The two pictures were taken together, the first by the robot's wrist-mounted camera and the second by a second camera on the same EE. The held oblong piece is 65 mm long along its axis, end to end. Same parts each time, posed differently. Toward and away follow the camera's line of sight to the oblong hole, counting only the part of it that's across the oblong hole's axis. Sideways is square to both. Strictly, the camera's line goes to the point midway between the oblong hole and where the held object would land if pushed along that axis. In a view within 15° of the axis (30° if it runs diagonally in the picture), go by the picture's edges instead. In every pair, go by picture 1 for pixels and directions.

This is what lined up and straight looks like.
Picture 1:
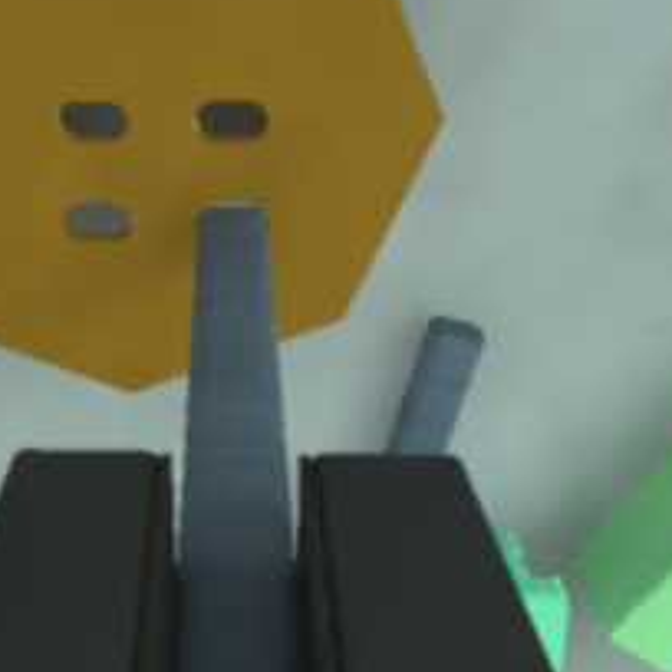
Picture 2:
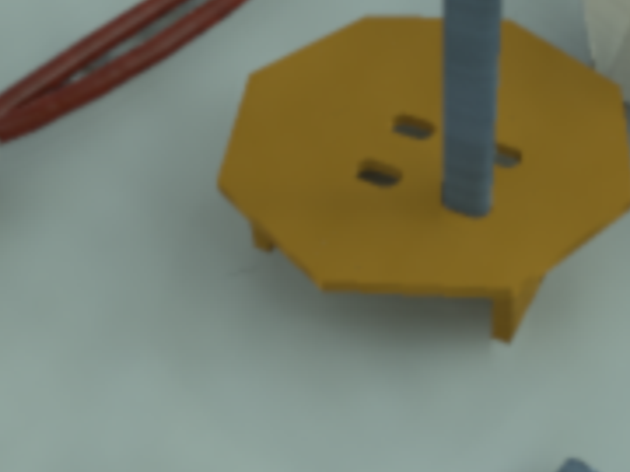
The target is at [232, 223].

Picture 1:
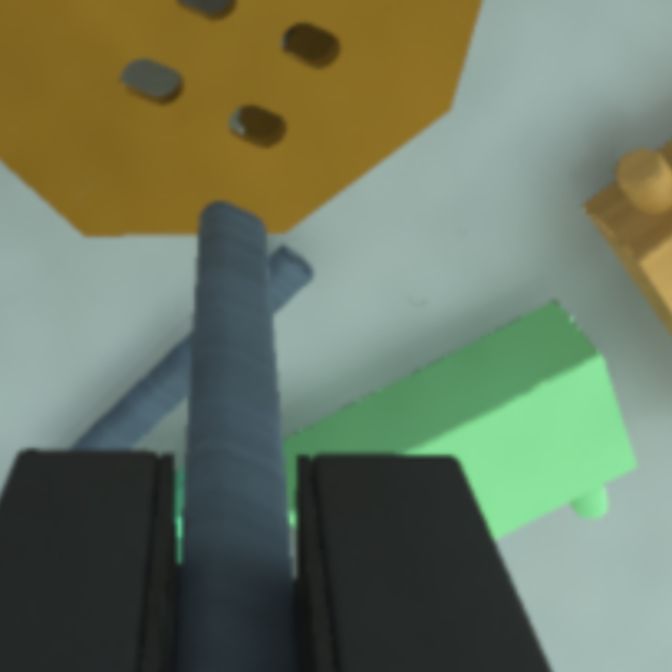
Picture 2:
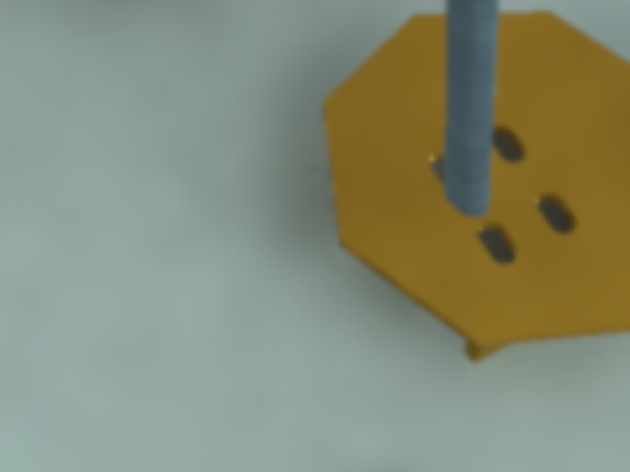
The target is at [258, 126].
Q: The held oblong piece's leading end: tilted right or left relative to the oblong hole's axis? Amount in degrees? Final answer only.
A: right, 10.1°
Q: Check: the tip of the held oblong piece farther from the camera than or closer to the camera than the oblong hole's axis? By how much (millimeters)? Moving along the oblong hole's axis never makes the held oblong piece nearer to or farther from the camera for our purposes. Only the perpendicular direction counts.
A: farther, 0.9 mm
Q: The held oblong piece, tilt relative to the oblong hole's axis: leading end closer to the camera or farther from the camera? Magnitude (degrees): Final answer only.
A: farther, 14.5°
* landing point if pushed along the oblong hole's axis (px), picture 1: [204, 160]
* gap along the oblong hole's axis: 12.1 mm

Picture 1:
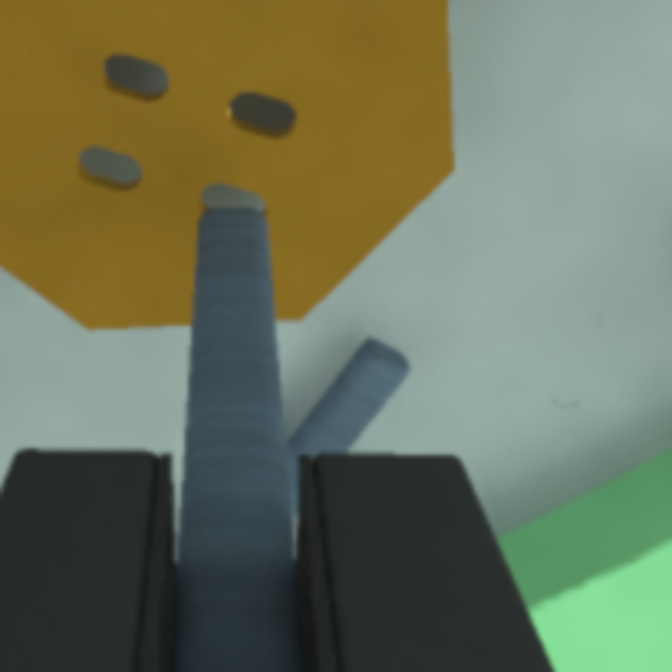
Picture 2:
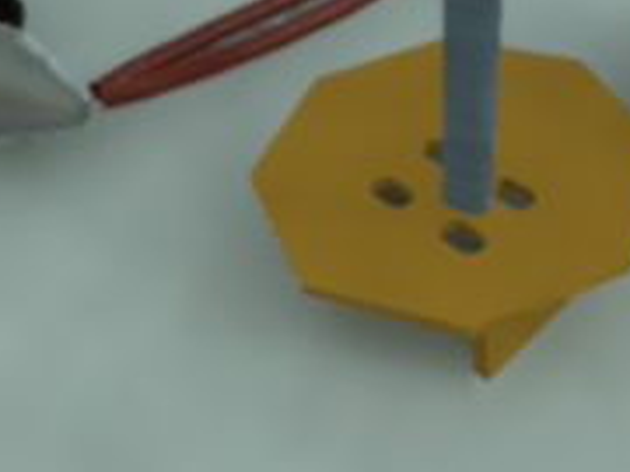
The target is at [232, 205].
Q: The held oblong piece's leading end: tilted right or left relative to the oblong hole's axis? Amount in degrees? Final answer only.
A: left, 2.5°
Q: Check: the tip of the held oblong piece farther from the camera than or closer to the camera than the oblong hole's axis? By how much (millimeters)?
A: closer, 1.2 mm
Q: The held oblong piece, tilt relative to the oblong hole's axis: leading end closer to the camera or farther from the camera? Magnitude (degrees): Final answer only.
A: farther, 1.5°
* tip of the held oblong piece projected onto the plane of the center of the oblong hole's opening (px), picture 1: [234, 196]
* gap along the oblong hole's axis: 6.0 mm
